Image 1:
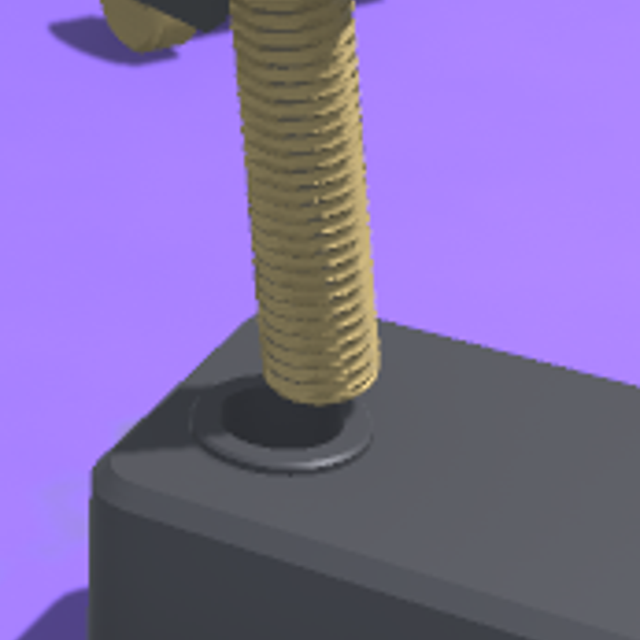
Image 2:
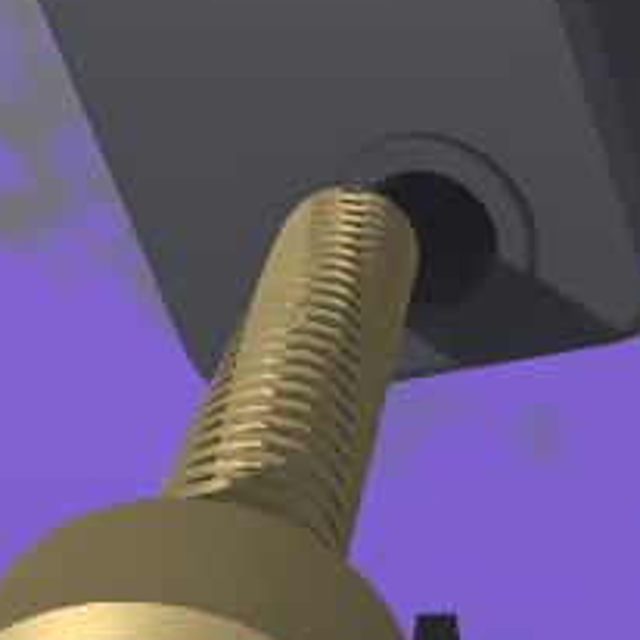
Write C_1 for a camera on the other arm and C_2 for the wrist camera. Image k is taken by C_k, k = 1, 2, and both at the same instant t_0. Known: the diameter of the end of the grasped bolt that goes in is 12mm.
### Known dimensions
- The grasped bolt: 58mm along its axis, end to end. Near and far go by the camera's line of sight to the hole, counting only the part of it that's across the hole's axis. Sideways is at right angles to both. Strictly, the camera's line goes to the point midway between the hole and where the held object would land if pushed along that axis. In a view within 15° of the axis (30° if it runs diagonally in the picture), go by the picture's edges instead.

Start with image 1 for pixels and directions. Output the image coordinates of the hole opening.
(281, 417)

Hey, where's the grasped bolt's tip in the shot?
(321, 371)

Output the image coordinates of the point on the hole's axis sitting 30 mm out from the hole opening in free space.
(293, 144)

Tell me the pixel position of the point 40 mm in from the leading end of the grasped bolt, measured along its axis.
(293, 30)

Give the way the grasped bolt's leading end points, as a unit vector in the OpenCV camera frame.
[0.14, 0.88, 0.45]

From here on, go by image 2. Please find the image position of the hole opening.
(425, 239)

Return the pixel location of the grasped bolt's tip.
(350, 248)

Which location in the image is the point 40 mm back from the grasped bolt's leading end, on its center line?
(239, 562)

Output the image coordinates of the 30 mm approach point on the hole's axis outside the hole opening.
(294, 444)

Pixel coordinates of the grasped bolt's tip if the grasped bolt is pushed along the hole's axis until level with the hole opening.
(363, 231)

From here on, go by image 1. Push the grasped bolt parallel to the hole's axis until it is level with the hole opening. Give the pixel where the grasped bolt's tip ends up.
(319, 399)

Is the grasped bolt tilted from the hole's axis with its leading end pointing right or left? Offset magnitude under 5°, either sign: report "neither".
right

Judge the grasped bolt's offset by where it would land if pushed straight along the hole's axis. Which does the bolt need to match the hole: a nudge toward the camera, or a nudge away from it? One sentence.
It needs a nudge toward the camera.

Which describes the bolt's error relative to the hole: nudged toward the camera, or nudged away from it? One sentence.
It's nudged away from the camera.

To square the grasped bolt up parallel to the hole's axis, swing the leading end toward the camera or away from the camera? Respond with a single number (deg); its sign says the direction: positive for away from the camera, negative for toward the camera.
-9

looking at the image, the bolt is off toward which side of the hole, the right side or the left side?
the right side

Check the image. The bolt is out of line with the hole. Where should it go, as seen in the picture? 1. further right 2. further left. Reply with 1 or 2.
2

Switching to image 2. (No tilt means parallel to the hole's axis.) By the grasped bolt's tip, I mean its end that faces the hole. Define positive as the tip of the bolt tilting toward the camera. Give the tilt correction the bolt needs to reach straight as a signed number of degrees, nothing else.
6

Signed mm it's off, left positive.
4.8 mm
